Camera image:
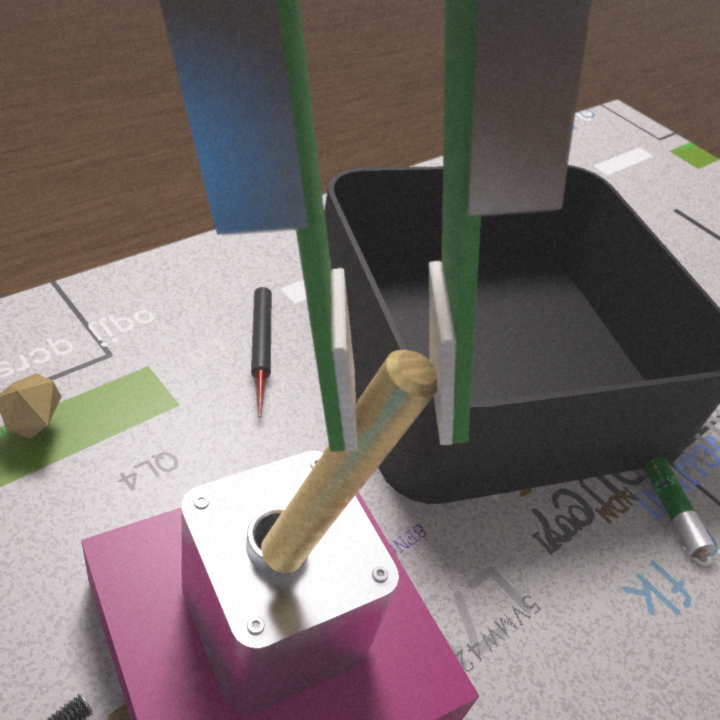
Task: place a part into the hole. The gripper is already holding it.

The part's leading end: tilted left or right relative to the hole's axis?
left
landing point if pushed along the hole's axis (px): [279, 560]
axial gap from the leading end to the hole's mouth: 2.8 mm
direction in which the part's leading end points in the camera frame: [-0.41, 0.64, 0.65]
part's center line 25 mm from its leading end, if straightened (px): [290, 498]
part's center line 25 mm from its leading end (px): [318, 503]
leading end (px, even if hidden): [280, 554]
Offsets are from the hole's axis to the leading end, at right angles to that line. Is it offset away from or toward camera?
Toward
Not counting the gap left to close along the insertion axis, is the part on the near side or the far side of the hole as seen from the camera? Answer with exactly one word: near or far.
near
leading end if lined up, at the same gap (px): [281, 527]
